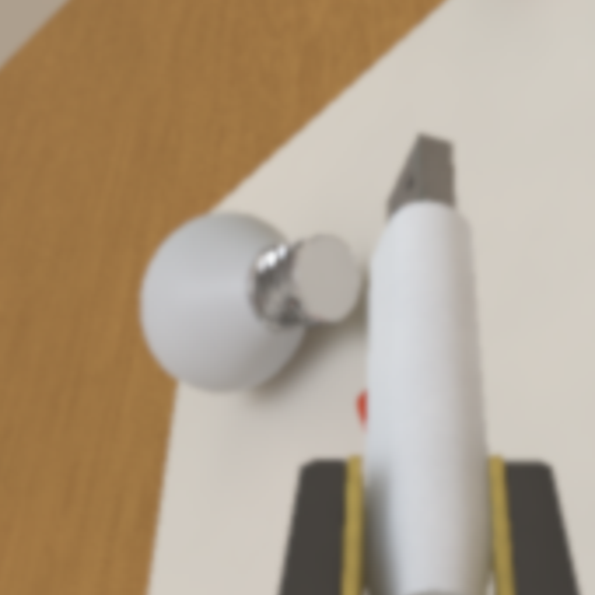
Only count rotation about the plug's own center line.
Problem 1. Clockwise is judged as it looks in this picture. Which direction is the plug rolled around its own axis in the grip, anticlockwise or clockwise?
Clockwise
